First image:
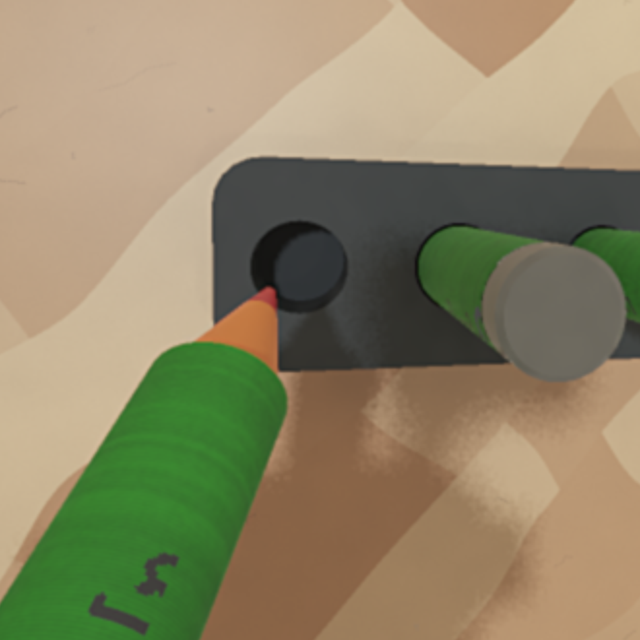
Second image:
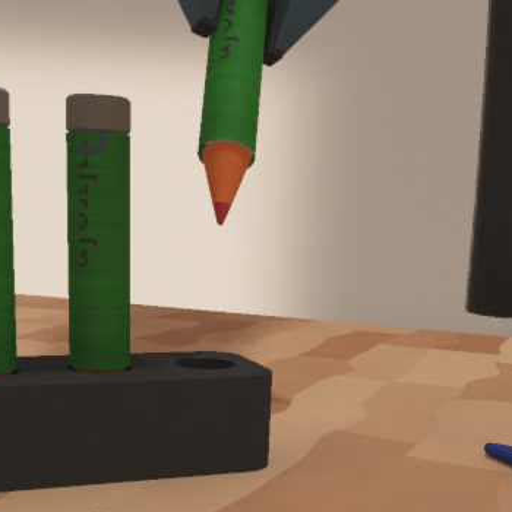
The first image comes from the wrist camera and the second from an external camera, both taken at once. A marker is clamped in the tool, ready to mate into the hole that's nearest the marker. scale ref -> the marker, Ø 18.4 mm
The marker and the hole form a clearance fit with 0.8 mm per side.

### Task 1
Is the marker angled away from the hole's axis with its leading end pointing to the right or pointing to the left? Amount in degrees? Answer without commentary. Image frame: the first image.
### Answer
14° right

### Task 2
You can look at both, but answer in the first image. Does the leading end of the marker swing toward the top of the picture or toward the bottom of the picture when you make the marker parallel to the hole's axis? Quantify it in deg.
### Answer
28° down

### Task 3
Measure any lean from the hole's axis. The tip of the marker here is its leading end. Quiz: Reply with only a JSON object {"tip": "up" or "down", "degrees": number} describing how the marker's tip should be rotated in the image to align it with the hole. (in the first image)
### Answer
{"tip": "down", "degrees": 28}

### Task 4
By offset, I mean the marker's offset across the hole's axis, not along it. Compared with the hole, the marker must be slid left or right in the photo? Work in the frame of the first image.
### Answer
Right
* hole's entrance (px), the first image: (299, 267)
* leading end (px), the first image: (269, 292)
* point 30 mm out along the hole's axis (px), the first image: (297, 281)
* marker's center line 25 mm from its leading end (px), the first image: (216, 399)
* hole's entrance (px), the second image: (204, 363)
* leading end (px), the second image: (220, 223)
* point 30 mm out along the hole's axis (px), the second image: (207, 269)
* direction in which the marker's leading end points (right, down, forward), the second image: [-0.07, 0.96, -0.29]
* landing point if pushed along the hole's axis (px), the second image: (216, 362)
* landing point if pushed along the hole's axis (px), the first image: (279, 269)

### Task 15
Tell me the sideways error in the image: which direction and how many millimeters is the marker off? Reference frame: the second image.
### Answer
Right, 3.7 mm

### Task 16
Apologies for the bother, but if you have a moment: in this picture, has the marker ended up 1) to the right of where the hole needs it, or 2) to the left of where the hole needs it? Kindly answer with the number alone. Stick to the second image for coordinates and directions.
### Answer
1
